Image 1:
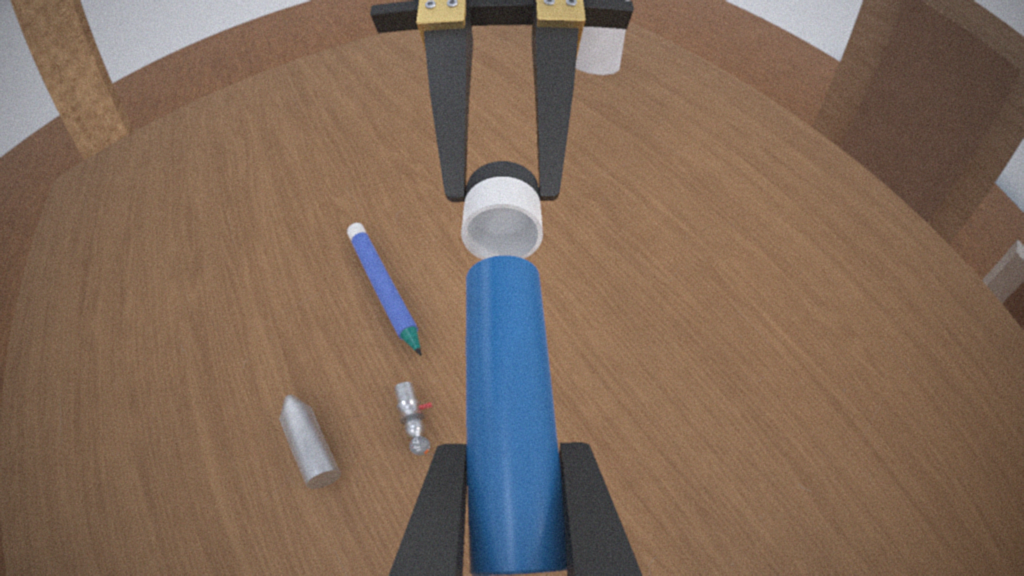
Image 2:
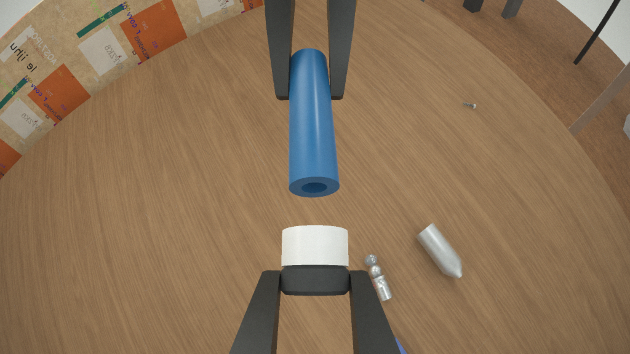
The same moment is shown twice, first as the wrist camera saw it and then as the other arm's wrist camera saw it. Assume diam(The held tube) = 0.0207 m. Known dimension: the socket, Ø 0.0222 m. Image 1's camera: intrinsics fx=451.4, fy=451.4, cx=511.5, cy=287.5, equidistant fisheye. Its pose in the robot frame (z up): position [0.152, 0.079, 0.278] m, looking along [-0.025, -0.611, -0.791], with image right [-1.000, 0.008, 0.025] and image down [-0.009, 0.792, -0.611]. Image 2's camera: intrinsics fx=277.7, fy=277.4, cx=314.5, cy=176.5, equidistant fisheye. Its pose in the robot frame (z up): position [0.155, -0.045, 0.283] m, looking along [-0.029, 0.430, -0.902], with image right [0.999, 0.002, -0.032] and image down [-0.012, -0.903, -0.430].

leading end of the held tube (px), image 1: x=502, y=279
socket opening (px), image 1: x=502, y=235
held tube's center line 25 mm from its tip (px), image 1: x=507, y=358
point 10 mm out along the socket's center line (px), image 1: x=501, y=258
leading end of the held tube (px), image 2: x=314, y=187
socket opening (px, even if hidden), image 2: x=315, y=232
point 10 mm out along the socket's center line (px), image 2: x=315, y=207
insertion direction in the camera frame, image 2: [0.00, 0.92, -0.39]
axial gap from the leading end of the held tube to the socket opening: 18.2 mm
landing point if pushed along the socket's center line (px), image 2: x=314, y=232
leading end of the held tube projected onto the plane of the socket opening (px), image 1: x=503, y=235
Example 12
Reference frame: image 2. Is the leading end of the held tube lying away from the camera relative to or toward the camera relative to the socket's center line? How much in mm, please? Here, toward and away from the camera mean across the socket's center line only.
0.1 mm toward
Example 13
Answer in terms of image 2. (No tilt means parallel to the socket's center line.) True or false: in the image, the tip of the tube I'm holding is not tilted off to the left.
True
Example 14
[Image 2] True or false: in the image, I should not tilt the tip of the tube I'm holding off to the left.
False
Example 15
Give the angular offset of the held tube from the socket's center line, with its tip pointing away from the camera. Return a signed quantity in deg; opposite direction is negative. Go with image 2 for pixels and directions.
-4
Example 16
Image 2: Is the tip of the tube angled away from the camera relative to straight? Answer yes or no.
no
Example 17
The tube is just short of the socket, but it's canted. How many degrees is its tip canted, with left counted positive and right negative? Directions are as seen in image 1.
+3°
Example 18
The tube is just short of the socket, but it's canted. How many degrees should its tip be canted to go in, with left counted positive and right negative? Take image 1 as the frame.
-3°
